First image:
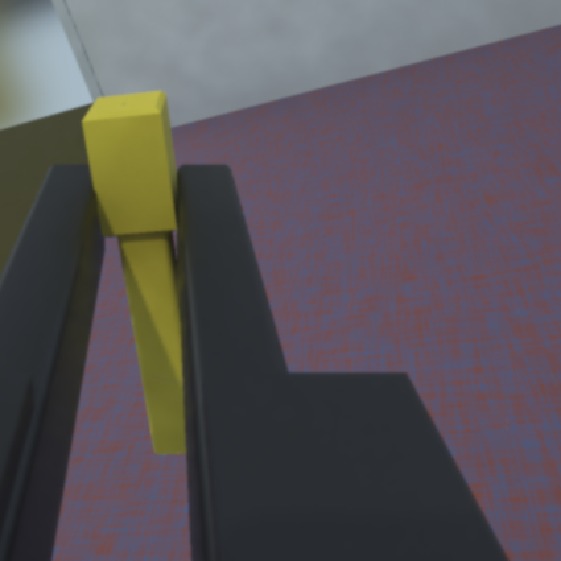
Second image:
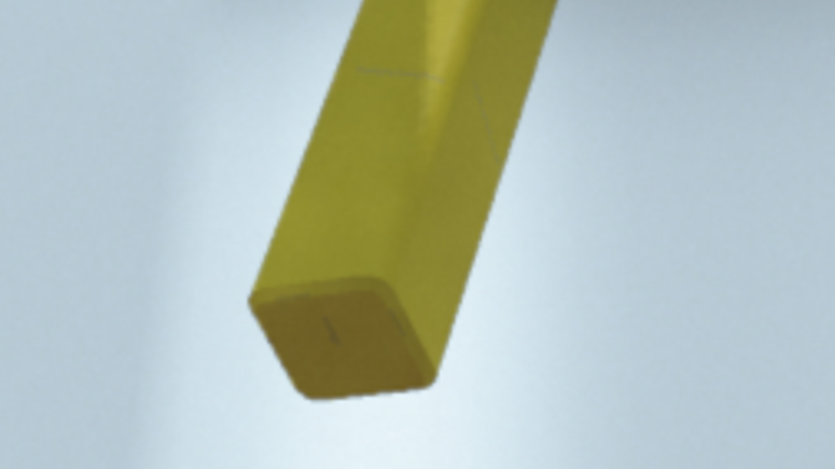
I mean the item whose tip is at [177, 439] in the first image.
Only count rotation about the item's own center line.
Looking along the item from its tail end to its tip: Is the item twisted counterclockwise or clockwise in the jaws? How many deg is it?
Clockwise, 4.2°
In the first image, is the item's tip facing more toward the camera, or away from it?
Away
